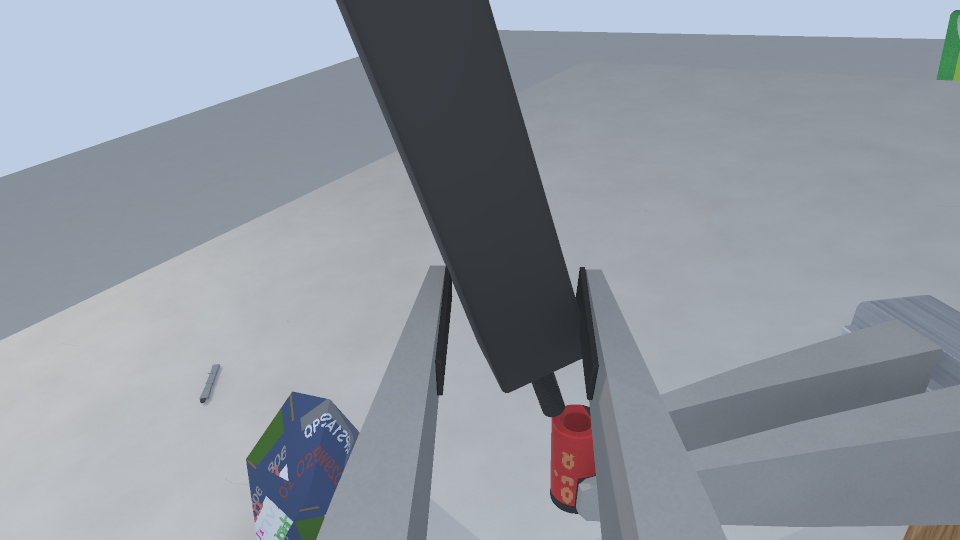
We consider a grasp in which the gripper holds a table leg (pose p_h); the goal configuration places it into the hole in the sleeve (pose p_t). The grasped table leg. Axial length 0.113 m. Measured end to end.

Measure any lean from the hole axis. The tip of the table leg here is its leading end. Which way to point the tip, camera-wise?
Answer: Toward the camera.
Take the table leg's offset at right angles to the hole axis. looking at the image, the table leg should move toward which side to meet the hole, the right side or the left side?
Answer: the right side
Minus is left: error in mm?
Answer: -6 mm
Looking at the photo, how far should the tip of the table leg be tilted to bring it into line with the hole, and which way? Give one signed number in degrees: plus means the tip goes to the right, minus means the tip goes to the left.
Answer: -14°
